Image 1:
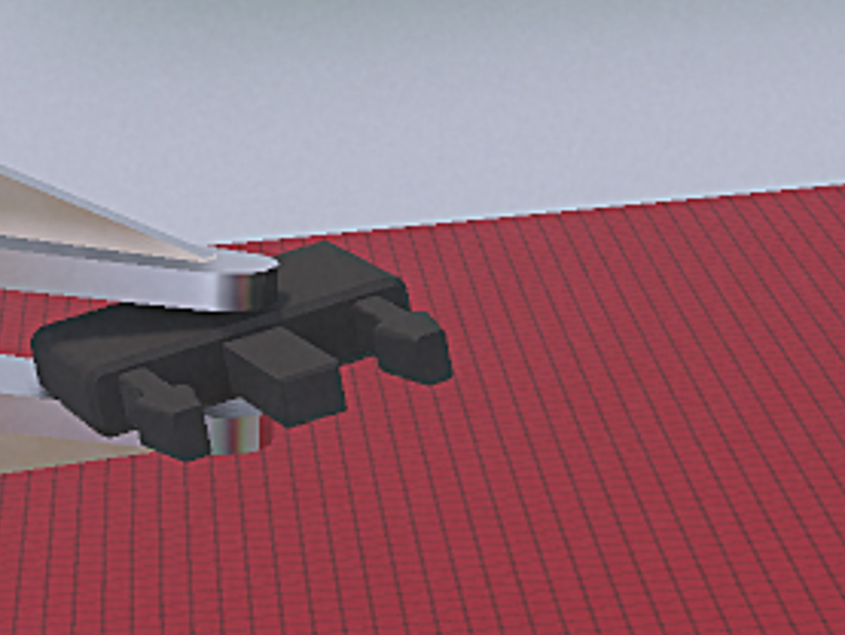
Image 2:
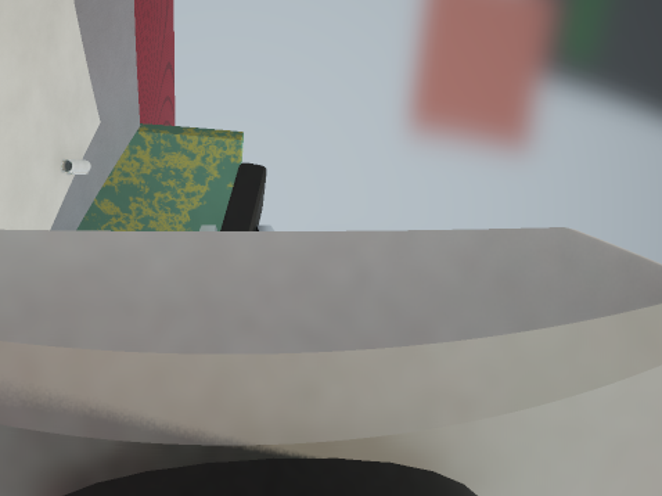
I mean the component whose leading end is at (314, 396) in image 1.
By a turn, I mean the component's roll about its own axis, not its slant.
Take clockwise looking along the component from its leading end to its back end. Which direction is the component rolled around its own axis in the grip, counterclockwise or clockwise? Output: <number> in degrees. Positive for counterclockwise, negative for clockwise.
13
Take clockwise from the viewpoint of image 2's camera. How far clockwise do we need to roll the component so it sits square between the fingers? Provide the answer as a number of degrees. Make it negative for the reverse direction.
-13
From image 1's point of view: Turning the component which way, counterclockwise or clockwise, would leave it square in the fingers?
clockwise
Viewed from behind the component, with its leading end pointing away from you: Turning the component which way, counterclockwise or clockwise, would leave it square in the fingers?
counterclockwise
